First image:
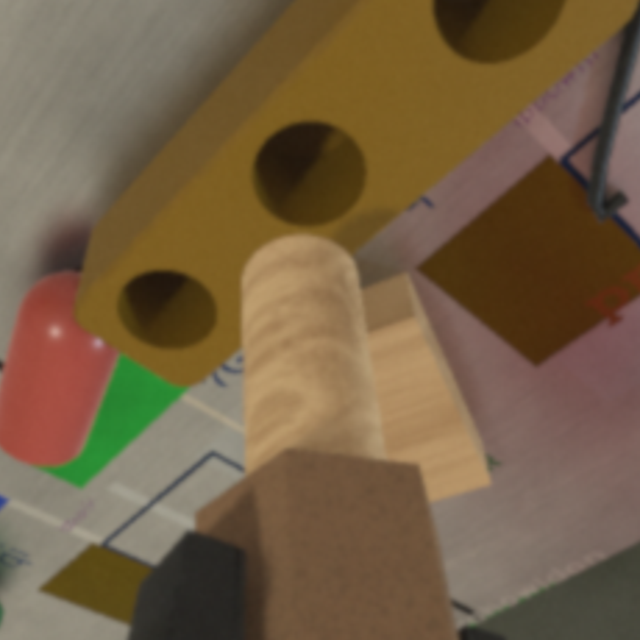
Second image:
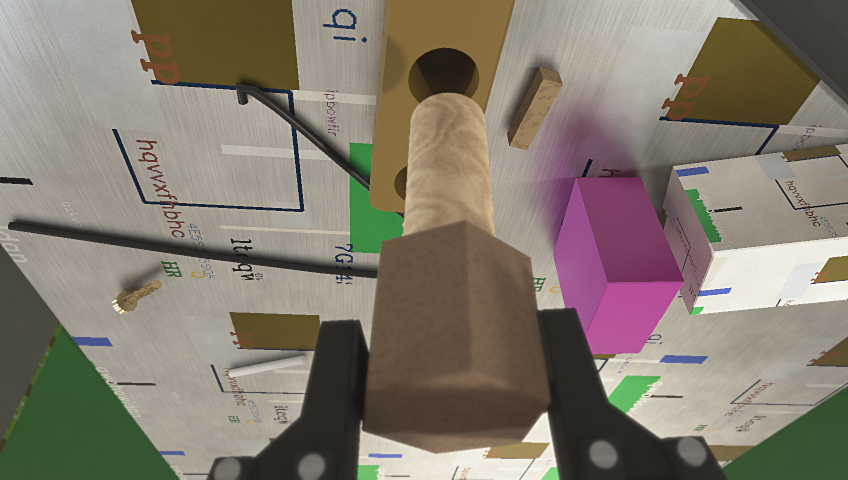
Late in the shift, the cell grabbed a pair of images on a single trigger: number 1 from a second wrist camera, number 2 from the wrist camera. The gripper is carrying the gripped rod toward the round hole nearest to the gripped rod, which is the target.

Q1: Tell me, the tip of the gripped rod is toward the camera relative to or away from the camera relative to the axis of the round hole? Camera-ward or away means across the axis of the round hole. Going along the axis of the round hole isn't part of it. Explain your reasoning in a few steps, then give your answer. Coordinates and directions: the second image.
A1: The second image: tip at (447,125), round hole at (443,80)
The first image: tip at (299,284), round hole at (309,176)
Let g be the gap along the axis, d the offset away from the second image's camera, and s the offset to the right in the second image
s ≈ 0.2 mm
In the second image it looks 13.8 mm out along the axis: 0.54 g + 0.84 d = 13.8
In the first image it looks 20.9 mm out along the axis: 0.5 g - 0.72 d - 0.49 s = 20.9
Solving: g = 34.1 mm, d = -5.5 mm
Answer: toward
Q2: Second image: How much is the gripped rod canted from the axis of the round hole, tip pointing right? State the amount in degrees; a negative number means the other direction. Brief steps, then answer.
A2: Tip at (447,125)
50 mm back along its center line: (449,242)
If it were straight, that would be at (457,243)
The difference has a component of 8.2 px left
At about 3.83 px/mm, that's 8.2 / 3.83 = 2.1 mm
Its tail end leans asin(2.1 / 50) = 2° that way, so its tip points right
Answer: 2
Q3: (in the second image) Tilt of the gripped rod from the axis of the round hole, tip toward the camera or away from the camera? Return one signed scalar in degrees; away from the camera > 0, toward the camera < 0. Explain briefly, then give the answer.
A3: If it were straight, the gripped rod would be seen about 37° from end-on
It's seen about 37° from end-on
Its tail end leans 37 - 37 = 0°
Answer: 0
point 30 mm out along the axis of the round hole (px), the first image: (313,253)
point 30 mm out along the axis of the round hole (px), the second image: (447,131)
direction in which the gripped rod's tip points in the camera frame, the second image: [0.02, -0.75, 0.66]
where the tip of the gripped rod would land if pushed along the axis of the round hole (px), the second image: (443,67)
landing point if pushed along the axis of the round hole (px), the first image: (296,195)
